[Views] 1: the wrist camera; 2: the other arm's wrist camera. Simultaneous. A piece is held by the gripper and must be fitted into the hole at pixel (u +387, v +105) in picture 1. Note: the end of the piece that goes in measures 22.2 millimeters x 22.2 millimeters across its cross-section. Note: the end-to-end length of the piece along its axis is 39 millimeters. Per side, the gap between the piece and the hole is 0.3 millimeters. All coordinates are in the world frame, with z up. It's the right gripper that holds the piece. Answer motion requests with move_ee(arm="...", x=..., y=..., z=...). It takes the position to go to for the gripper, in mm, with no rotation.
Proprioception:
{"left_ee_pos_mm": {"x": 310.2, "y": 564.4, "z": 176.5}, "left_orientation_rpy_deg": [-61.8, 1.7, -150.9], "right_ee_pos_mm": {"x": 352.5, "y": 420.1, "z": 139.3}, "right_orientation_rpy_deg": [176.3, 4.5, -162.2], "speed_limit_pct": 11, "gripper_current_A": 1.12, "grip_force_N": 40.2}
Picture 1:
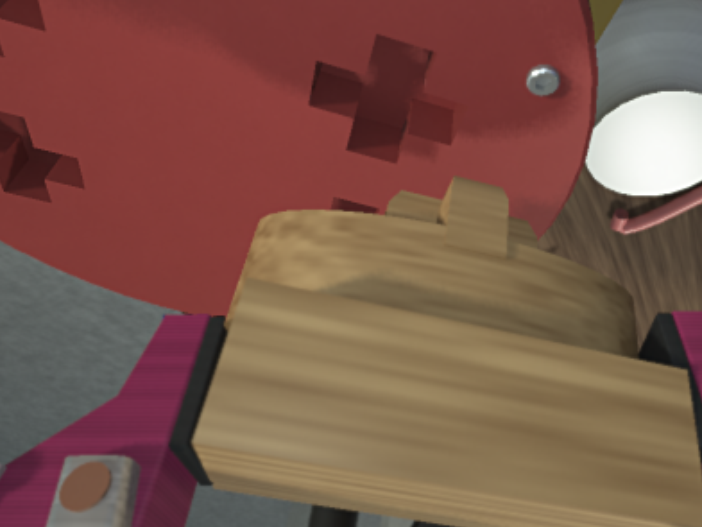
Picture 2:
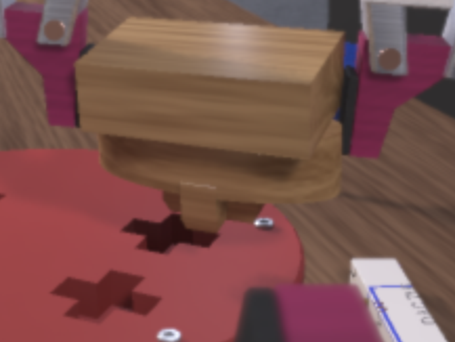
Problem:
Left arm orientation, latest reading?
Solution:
[-61.8, 1.7, -150.9]

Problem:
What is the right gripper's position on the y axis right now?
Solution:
420.1 mm
